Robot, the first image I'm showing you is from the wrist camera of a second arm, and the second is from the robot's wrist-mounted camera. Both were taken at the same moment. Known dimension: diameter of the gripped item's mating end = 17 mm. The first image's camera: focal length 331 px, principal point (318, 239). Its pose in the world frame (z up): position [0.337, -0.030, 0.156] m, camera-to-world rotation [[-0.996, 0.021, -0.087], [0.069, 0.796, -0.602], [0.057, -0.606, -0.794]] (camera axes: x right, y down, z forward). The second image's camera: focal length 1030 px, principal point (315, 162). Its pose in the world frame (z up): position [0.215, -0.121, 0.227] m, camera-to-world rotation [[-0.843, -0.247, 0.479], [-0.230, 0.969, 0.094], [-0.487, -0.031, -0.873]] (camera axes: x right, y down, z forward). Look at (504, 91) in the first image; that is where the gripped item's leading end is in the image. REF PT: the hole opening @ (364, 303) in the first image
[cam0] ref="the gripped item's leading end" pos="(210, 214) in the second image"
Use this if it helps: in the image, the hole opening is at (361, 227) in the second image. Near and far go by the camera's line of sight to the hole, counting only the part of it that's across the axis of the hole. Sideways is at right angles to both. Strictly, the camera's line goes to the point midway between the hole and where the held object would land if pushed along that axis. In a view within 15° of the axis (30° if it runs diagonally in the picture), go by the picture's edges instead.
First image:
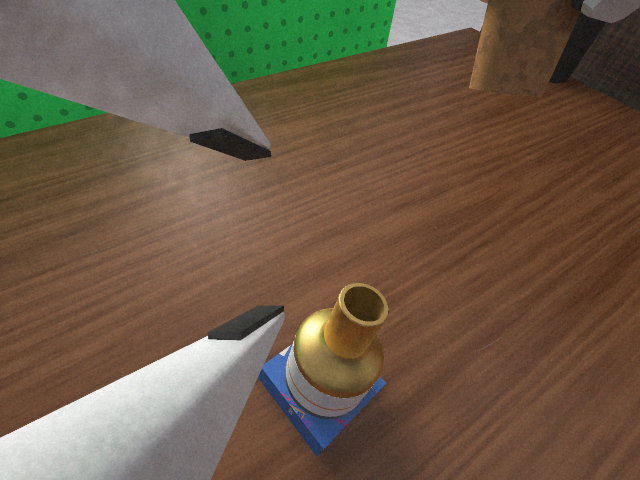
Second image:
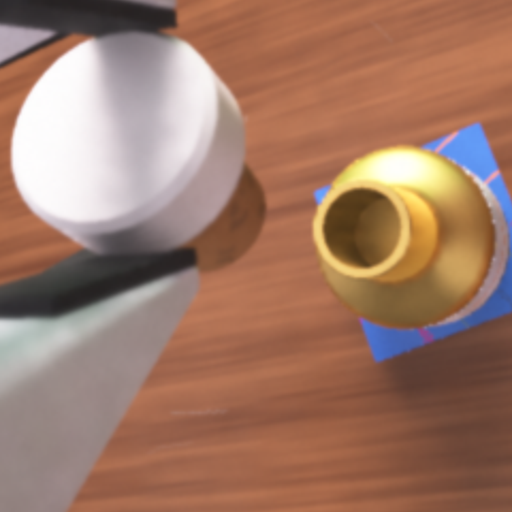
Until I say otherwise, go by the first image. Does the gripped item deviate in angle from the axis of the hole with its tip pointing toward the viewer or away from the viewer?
toward
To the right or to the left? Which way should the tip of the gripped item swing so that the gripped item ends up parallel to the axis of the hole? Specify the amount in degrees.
left, 14 degrees
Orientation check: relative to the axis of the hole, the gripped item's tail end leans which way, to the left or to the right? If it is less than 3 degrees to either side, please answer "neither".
left
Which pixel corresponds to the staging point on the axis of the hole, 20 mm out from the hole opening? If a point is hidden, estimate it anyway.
(381, 272)
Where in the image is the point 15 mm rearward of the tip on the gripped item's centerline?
(530, 12)
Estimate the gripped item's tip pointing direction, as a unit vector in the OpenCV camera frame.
[-0.09, 0.87, 0.49]
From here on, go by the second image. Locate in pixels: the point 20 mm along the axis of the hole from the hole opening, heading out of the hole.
(334, 222)
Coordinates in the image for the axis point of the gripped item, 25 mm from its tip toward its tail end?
(118, 132)
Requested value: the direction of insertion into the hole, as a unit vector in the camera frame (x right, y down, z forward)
[0.30, 0.12, 0.95]
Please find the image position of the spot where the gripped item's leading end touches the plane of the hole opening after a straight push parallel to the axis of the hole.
(377, 244)
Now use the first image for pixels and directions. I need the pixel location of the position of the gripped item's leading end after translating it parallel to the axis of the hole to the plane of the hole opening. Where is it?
(375, 308)
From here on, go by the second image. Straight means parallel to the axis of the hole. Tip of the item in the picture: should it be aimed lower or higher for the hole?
higher
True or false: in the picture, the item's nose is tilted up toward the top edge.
False
